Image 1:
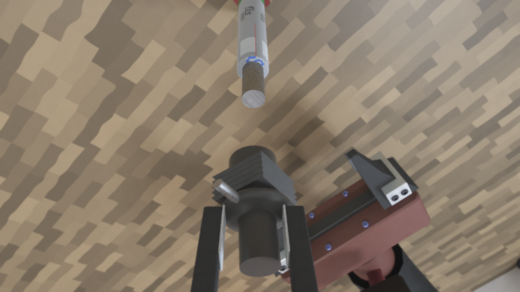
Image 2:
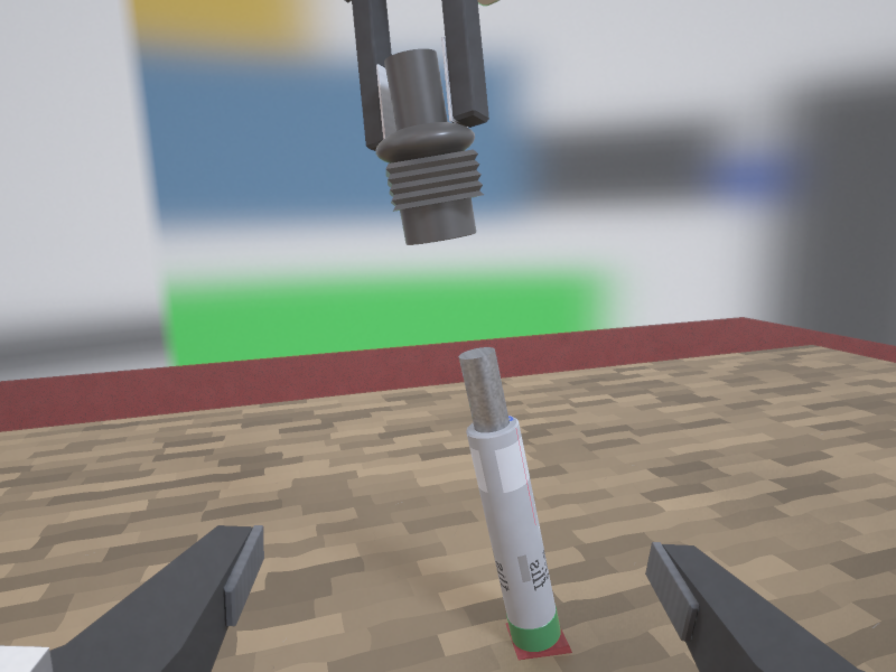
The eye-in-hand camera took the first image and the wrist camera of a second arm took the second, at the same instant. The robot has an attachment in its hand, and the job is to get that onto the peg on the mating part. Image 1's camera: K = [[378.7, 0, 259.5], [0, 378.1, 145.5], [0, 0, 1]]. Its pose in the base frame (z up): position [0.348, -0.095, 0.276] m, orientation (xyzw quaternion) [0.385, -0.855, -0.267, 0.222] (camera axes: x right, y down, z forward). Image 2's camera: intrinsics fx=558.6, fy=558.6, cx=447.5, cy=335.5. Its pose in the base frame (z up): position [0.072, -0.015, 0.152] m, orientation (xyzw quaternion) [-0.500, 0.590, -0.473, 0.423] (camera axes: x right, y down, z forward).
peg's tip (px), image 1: (253, 99)
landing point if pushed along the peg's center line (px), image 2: (467, 358)
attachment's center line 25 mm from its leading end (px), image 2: (427, 155)
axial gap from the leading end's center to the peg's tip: 38.9 mm
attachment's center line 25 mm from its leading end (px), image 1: (255, 206)
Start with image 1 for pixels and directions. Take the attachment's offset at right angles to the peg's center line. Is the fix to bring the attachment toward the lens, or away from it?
Toward the lens, 5.3 mm.
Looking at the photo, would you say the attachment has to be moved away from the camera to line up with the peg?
No
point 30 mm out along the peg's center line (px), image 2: (457, 263)
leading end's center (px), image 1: (252, 161)
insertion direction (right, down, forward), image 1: [-0.03, -0.72, 0.69]
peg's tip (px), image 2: (476, 353)
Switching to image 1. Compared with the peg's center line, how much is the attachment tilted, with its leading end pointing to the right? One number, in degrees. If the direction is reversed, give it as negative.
-2
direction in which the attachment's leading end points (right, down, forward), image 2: [0.17, 0.96, 0.22]
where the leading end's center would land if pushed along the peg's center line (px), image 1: (251, 107)
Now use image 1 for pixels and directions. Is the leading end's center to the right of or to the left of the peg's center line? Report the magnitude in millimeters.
left, 1.0 mm
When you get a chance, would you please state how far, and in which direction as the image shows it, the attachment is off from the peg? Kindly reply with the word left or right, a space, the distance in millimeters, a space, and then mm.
left 1.0 mm
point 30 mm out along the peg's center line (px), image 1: (254, 140)
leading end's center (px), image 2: (441, 239)
